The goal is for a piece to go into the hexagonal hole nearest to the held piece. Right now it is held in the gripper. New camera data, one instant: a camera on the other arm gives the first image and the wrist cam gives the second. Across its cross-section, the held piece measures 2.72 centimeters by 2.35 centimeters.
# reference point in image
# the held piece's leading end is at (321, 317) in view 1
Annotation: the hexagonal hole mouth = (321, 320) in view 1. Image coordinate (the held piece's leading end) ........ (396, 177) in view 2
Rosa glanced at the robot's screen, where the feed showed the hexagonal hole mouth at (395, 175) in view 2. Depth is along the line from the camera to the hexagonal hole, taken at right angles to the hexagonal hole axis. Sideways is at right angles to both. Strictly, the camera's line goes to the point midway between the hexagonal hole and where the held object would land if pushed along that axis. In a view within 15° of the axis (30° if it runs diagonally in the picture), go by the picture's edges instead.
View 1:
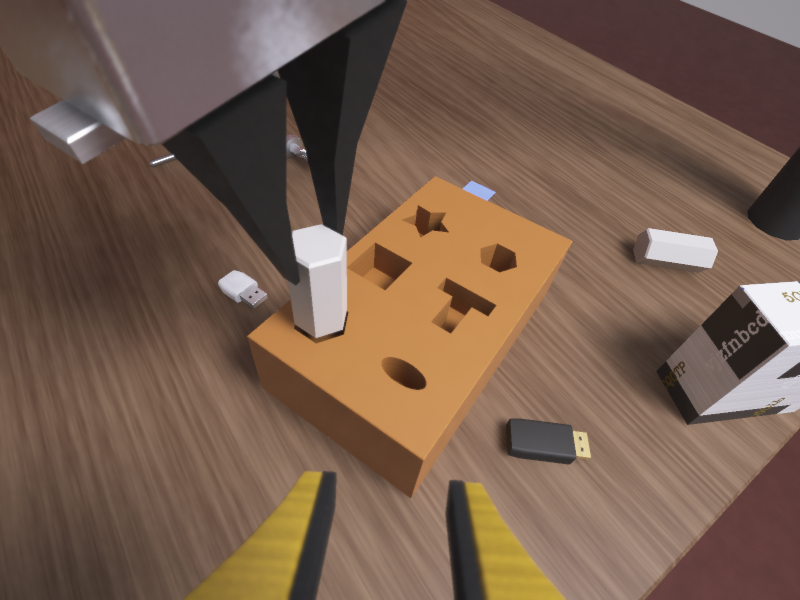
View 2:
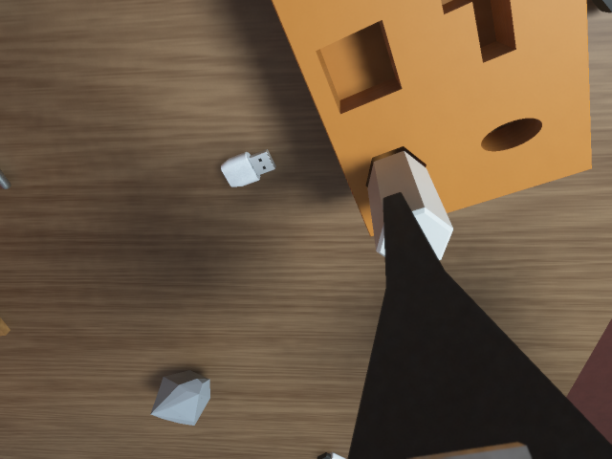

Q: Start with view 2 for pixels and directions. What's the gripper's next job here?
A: It's lined up and straight, so guide it straight in.
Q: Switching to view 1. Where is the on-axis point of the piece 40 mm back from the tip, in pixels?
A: (316, 260)
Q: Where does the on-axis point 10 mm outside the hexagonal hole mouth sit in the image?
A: (320, 307)
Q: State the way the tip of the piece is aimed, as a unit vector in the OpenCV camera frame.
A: [-0.08, 0.64, 0.76]
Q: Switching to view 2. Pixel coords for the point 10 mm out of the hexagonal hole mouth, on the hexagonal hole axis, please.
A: (398, 185)
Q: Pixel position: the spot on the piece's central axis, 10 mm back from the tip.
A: (398, 187)
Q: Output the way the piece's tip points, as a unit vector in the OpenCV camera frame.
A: [0.07, -0.56, 0.82]
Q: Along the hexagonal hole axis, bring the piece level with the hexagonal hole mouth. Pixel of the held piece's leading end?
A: (395, 175)
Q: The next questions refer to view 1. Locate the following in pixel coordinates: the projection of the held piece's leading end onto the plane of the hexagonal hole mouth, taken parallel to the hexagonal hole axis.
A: (321, 320)
